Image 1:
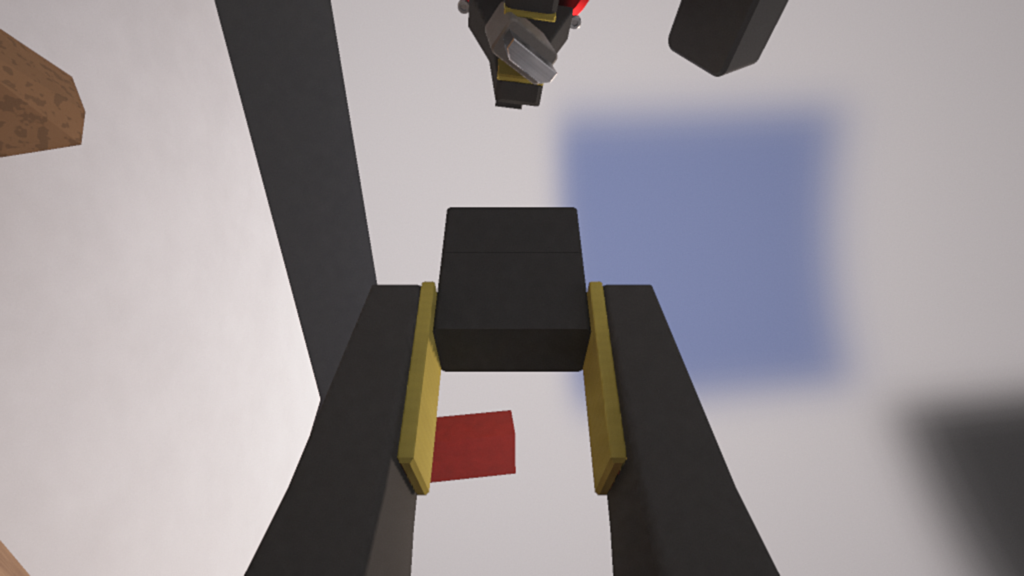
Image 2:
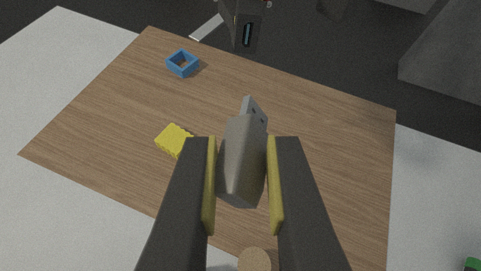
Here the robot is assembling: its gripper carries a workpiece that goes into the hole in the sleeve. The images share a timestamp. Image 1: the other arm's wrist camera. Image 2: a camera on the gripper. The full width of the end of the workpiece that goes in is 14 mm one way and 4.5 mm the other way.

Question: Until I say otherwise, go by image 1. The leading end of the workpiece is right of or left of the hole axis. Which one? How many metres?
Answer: right, 0.0046 m
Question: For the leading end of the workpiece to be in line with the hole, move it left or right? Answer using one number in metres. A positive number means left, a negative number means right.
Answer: 0.0046
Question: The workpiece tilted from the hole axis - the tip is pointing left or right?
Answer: right
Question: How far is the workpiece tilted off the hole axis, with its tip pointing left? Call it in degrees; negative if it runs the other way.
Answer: -7.7
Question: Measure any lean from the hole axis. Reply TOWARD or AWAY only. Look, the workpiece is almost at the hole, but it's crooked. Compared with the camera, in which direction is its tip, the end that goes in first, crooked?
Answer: TOWARD
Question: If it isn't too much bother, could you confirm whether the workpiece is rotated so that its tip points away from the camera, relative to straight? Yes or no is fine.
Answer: No
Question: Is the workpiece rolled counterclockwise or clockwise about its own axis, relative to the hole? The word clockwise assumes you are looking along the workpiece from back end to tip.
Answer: counterclockwise
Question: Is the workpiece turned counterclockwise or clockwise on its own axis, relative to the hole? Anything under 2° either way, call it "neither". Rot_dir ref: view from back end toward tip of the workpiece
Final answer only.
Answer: counterclockwise
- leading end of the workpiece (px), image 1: (530, 64)
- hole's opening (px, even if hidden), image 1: (512, 233)
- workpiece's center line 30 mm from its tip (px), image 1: (514, 32)
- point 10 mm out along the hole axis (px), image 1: (512, 194)
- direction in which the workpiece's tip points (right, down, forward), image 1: [0.13, 0.65, -0.75]
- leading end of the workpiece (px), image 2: (254, 107)
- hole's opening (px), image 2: (247, 35)
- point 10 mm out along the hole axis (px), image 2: (247, 46)
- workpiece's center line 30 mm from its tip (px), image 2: (238, 185)
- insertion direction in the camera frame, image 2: [-0.01, -0.80, 0.60]
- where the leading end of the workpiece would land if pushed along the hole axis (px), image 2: (248, 27)
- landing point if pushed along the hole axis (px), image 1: (538, 232)
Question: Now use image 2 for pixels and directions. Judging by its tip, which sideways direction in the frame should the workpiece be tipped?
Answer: Left
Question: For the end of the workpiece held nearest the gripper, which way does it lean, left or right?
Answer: left
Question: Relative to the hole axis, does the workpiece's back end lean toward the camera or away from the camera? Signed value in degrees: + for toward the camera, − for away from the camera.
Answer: -5.0
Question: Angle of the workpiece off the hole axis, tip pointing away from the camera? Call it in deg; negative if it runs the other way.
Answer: -5.0
